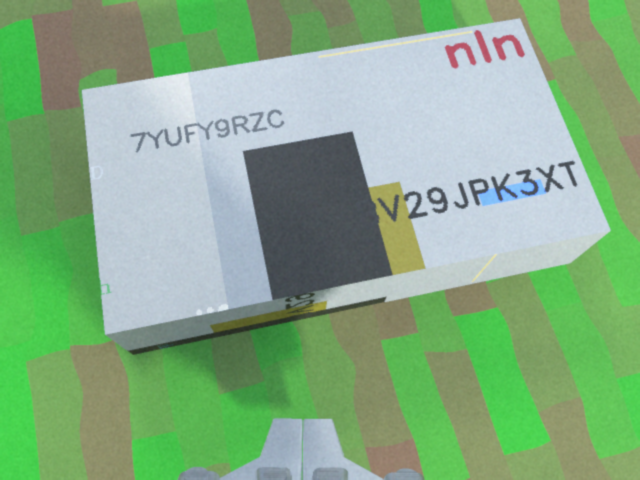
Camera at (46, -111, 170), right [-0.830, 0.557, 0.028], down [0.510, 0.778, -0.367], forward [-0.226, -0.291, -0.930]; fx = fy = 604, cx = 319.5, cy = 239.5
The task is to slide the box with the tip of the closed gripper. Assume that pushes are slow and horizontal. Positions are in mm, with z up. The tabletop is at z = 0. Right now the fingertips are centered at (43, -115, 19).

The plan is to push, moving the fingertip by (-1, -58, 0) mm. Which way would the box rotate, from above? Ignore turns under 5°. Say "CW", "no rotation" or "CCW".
CW
